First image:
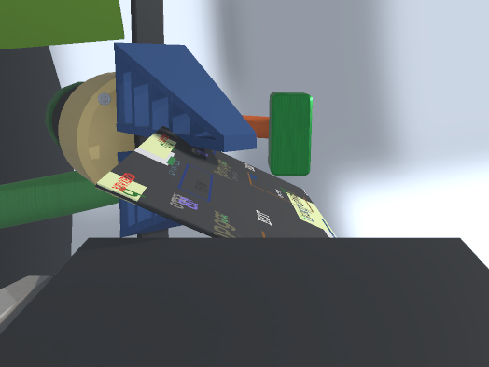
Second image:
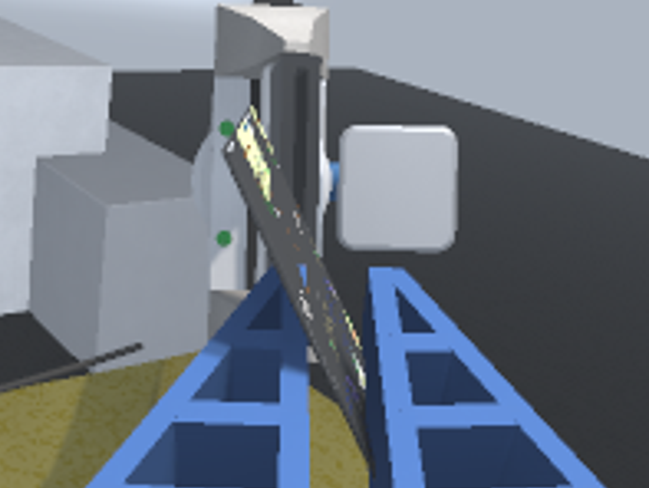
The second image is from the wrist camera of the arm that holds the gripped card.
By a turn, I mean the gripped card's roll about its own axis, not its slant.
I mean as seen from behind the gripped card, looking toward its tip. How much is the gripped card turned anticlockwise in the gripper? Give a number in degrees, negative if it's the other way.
25.8
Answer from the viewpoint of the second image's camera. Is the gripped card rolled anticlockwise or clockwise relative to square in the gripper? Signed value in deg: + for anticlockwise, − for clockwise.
25.8
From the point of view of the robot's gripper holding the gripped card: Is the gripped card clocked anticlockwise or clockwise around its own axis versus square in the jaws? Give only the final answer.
Anticlockwise
